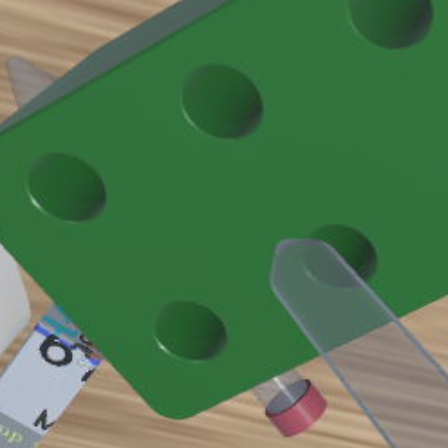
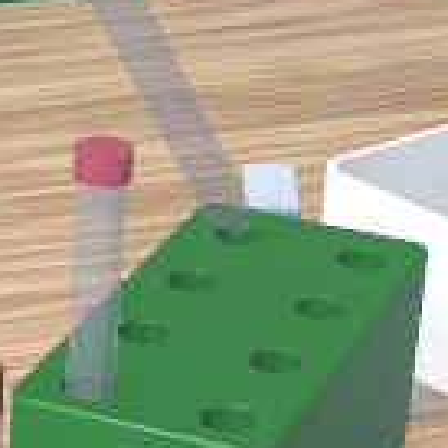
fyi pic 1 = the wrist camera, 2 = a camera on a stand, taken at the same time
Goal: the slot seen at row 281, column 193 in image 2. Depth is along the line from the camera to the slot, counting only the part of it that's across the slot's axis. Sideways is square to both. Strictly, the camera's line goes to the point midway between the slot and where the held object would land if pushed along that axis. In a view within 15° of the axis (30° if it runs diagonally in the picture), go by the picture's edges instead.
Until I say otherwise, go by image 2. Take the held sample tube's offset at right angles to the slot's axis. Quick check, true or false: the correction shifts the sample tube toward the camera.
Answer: False
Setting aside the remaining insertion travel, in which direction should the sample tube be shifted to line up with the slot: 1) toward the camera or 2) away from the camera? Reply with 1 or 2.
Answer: 2
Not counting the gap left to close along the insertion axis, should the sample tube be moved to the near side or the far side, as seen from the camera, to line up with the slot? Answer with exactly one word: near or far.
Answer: far
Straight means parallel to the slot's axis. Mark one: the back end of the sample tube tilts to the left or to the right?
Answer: left
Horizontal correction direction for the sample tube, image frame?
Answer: left
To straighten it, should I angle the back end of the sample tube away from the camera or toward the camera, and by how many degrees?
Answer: Away from the camera, 25.7 degrees
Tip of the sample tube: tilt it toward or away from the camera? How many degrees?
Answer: Toward, 25.7°
